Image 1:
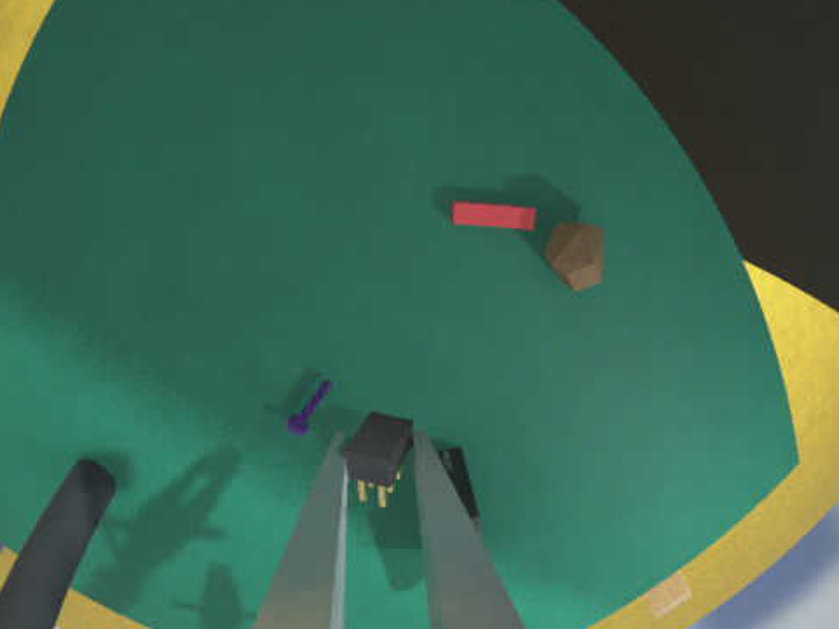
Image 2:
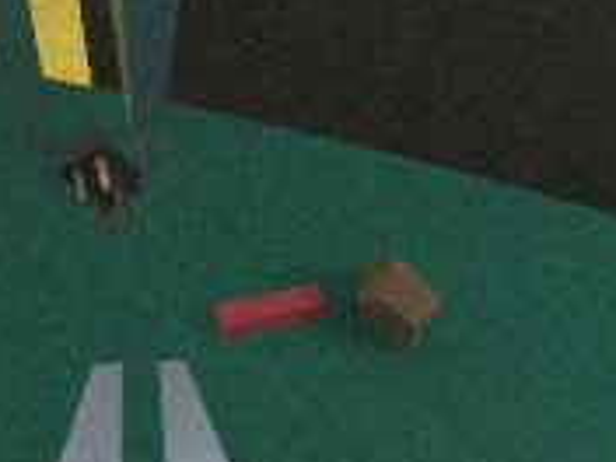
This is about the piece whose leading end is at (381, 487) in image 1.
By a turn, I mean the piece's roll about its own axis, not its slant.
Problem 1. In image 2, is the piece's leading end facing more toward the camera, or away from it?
Toward
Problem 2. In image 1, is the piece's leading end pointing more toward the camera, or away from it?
Away
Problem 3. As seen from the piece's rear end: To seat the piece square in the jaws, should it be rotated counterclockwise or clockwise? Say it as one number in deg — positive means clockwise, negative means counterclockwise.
-23
